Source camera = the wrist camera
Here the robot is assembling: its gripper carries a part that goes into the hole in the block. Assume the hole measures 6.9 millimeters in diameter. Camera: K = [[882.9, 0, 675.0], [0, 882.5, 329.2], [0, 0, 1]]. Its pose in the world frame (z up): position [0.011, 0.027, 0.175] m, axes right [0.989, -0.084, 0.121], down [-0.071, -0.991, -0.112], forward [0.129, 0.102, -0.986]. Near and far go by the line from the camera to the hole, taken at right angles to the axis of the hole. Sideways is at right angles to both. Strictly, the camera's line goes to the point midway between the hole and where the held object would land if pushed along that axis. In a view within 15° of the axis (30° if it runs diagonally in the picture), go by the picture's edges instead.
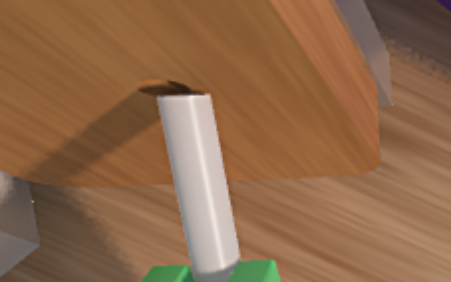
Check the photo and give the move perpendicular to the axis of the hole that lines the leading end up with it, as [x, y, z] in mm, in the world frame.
[-3.1, 0.0, -1.2]

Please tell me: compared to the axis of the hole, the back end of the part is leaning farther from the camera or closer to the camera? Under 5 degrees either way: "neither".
farther

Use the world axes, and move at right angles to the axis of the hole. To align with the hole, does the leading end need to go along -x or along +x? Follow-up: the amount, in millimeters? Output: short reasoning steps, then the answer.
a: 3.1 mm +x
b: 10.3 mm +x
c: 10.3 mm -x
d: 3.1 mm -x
Move right ≈ -2.4 mm, along [0.93, 0.00, -0.37]
Move farther from the camera ≈ 2.3 mm, along [-0.37, 0.00, -0.93]
x: -2.4 × 0.93 + 2.3 × -0.37 = -3.1 mm
=> d

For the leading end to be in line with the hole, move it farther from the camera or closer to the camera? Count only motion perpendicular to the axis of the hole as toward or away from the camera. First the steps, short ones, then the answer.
Leading end at [183, 95], hole at [163, 88]
Gap along the axis ≈ 1.5 mm
Pushed straight in, it lands at [183, 84]
Its miss has a component of 6.0 px closer to the camera
Scale that way ≈ 2.61 px/mm
Offset = 6.0 / 2.61 = 2.3 mm
=> farther

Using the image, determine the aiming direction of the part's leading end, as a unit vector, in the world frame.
[0.00, 0.91, 0.41]

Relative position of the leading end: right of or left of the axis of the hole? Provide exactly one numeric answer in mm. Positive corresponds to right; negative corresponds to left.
2.4

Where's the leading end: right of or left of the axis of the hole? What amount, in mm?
right, 2.4 mm

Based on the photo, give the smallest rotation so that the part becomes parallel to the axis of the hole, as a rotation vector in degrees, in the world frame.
[-24, 0, 0]

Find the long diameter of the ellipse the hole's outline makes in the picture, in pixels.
56 px

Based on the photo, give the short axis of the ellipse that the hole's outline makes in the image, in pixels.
18 px

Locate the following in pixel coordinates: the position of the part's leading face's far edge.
[181, 94]

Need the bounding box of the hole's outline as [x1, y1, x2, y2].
[135, 79, 191, 97]

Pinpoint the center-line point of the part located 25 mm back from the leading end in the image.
[217, 268]

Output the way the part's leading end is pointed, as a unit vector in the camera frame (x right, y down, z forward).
[-0.03, -0.95, -0.31]

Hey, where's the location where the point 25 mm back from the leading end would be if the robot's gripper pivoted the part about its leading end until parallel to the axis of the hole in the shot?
[188, 270]
